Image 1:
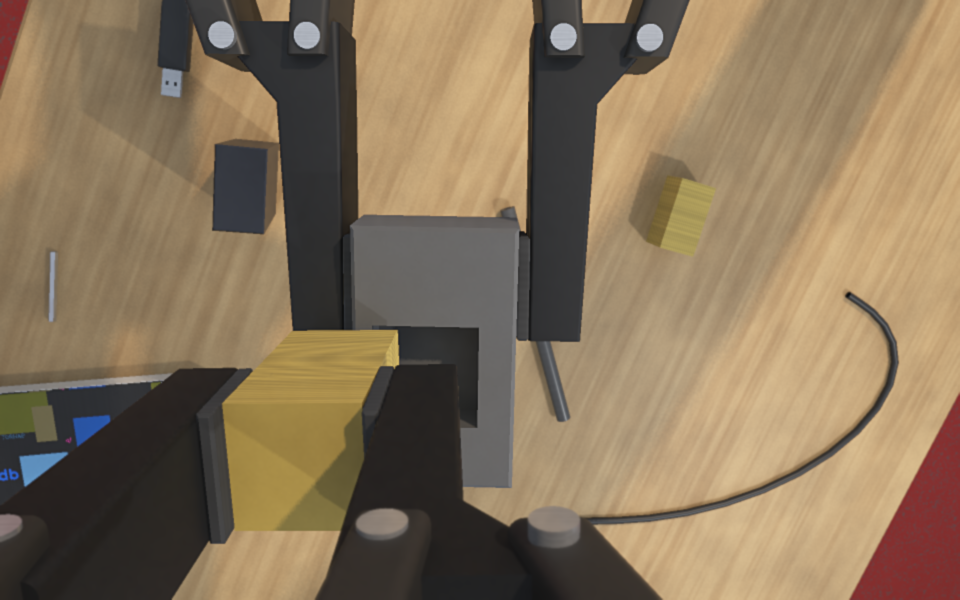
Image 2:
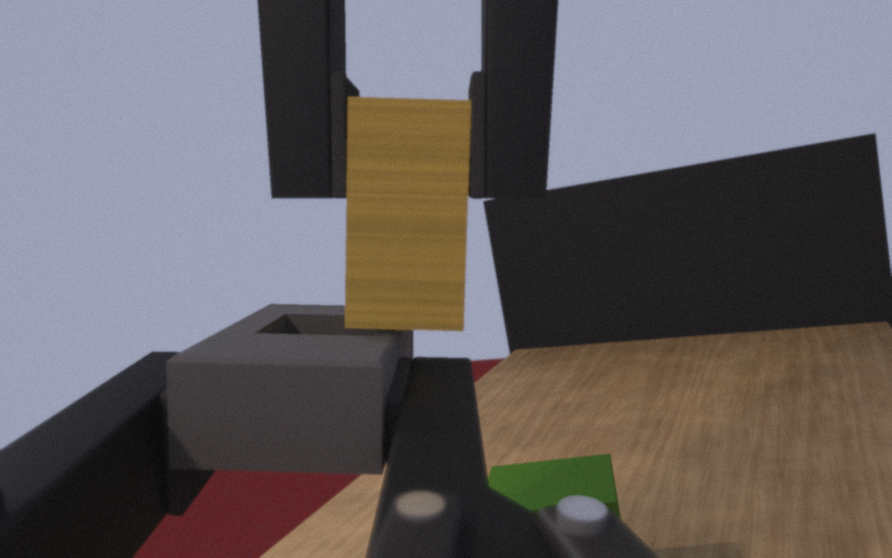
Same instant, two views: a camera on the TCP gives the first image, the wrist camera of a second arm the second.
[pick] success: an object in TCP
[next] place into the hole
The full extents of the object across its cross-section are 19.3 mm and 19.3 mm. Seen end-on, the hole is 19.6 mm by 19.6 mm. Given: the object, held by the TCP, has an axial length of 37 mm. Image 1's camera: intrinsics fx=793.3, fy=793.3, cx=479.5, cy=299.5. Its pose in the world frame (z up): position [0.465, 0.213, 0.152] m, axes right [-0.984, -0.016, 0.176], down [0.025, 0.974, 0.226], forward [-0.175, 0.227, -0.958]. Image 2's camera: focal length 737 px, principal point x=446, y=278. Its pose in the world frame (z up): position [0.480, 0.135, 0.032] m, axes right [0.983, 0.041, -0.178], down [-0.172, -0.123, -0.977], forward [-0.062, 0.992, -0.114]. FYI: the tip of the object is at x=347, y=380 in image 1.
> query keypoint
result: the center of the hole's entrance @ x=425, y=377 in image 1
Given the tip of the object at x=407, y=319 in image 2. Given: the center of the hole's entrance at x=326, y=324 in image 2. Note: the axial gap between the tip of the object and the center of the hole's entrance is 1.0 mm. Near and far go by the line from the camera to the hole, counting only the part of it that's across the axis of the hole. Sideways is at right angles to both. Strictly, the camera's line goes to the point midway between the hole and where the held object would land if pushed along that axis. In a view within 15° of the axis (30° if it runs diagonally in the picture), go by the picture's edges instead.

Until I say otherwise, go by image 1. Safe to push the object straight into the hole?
No. Turn the object 2 degrees clockwise, as seen from its tail end. Shift the object 13.1 mm right and 5.7 mm closer to the camera. Then push it straight in.
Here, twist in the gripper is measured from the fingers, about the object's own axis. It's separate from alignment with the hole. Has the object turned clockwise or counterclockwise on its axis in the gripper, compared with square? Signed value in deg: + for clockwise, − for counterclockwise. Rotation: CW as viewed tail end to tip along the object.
0
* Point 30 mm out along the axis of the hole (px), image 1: x=408, y=444
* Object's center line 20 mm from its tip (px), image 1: x=323, y=422
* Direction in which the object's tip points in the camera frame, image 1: [0.03, -0.23, 0.97]
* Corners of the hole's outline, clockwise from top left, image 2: x=254, y=333, x=285, y=313, x=388, y=315, x=374, y=336
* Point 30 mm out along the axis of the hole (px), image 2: x=325, y=150
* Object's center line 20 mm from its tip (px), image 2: x=410, y=204
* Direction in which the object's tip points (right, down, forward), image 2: [-0.03, 0.99, 0.12]
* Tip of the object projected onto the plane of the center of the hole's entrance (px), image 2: x=407, y=325
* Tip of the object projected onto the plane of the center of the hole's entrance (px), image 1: x=348, y=379
